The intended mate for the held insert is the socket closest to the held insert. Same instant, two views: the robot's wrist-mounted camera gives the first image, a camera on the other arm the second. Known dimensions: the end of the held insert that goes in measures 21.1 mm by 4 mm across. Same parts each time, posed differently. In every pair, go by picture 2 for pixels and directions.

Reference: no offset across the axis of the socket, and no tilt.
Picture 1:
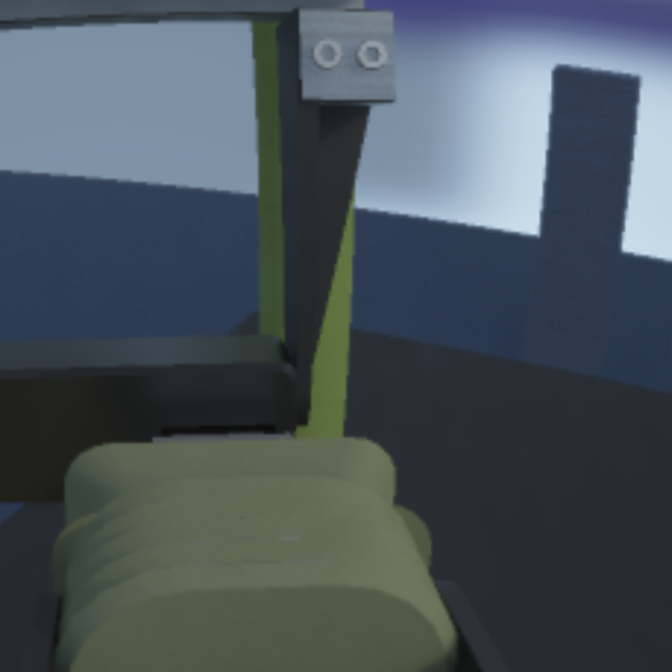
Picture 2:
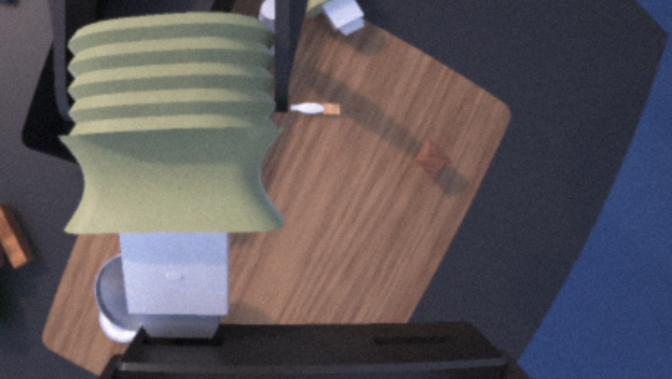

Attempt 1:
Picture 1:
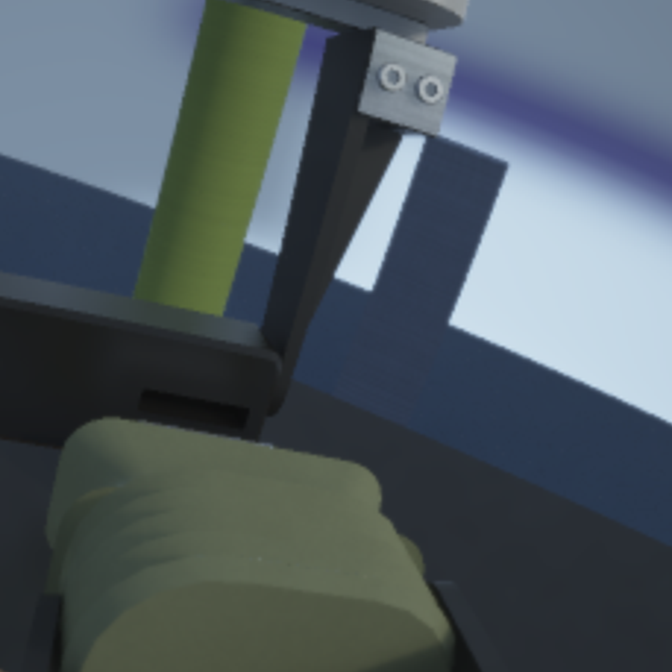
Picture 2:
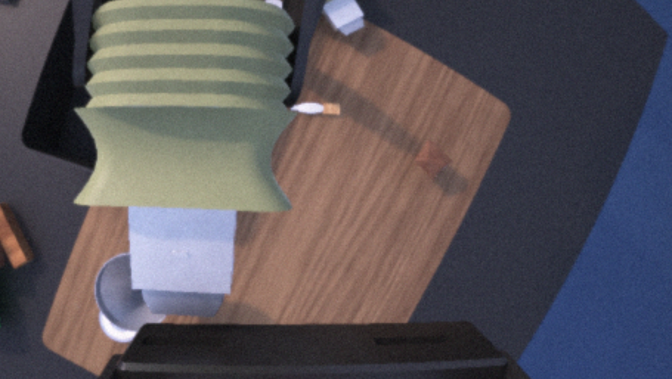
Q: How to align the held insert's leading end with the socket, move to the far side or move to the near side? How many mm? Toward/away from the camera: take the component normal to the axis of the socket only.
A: near side, 2.9 mm

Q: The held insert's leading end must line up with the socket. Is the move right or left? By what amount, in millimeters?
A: left, 0.8 mm

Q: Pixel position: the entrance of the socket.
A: [182, 341]

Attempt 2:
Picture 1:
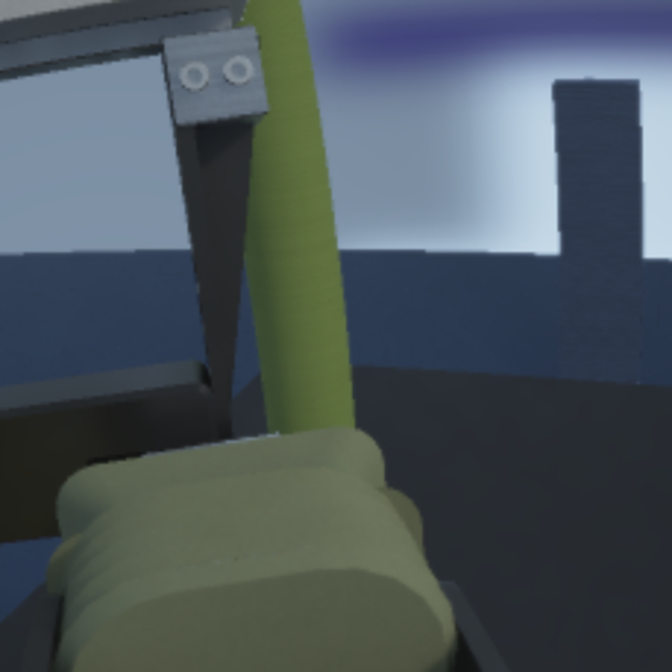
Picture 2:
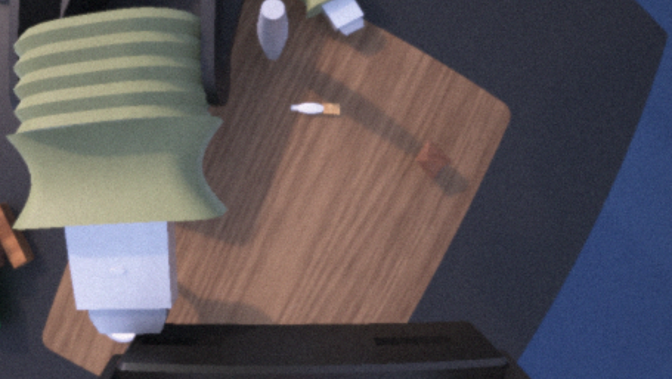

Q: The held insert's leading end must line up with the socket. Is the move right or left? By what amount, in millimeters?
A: right, 13.3 mm

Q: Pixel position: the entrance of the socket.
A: [182, 341]

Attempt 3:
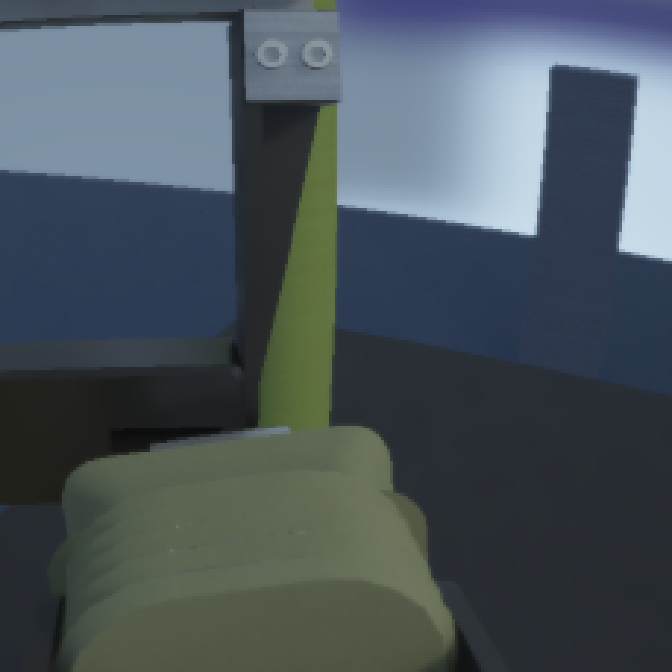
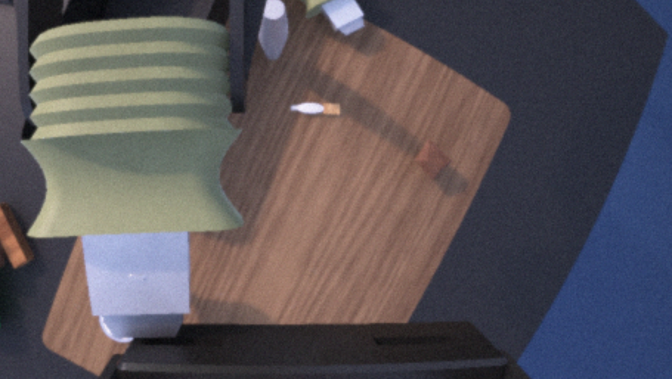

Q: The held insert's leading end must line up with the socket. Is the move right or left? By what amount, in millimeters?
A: right, 9.7 mm

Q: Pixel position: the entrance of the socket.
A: [182, 341]

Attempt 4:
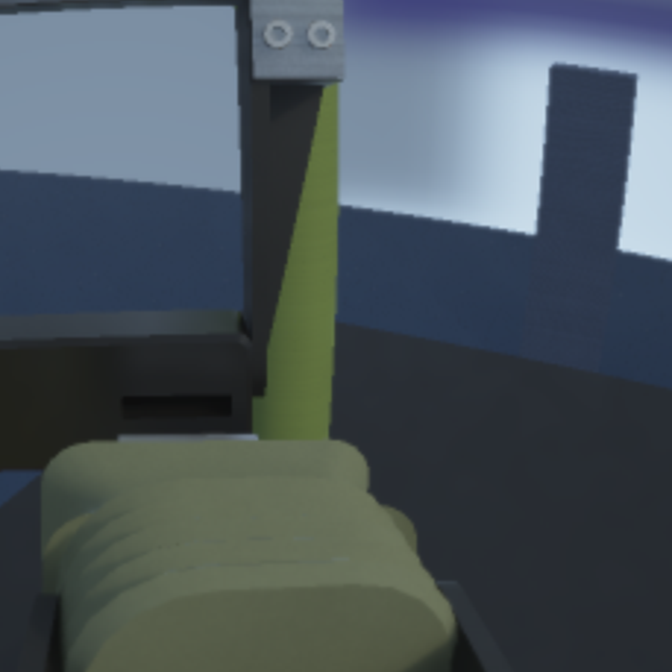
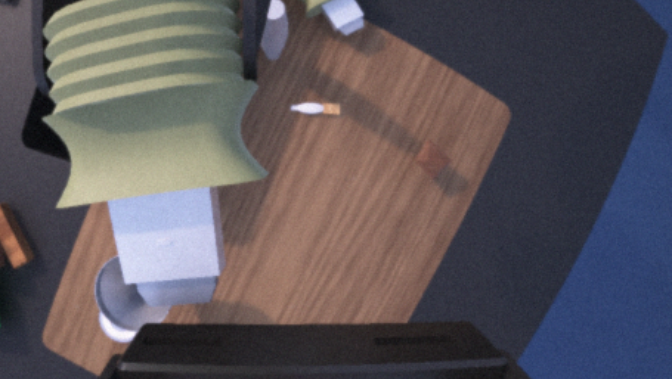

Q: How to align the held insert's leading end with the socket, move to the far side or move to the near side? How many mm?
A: near side, 3.1 mm

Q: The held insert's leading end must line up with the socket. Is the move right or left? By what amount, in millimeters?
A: left, 0.3 mm

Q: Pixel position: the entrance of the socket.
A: [182, 341]

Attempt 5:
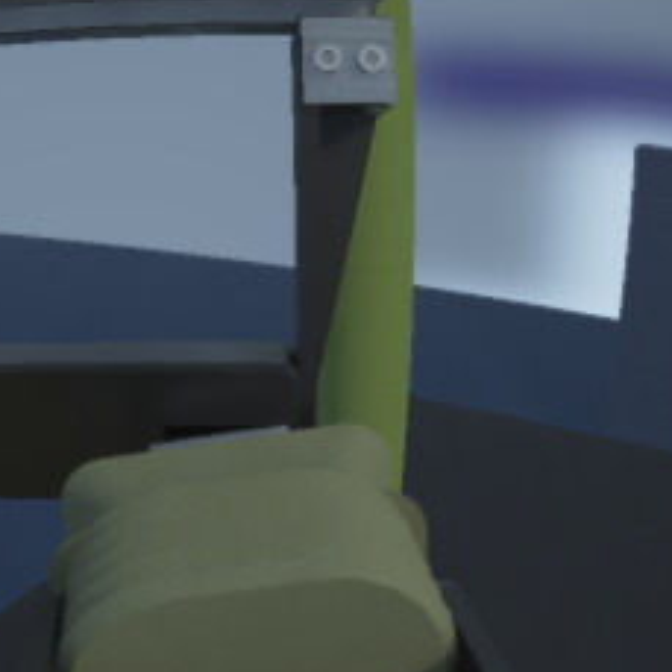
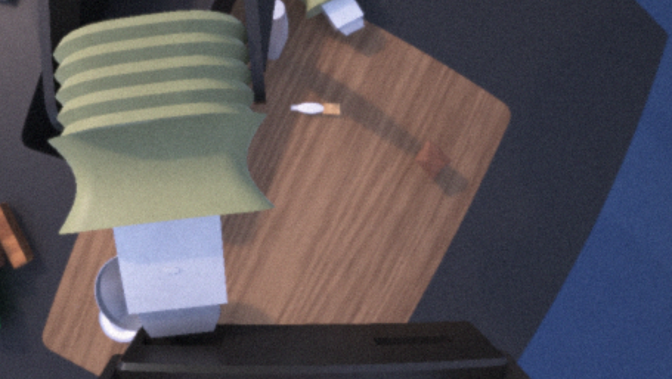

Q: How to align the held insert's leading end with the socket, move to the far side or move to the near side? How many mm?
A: far side, 0.3 mm

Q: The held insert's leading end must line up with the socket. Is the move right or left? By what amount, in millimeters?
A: left, 0.2 mm

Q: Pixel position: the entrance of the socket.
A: [182, 341]
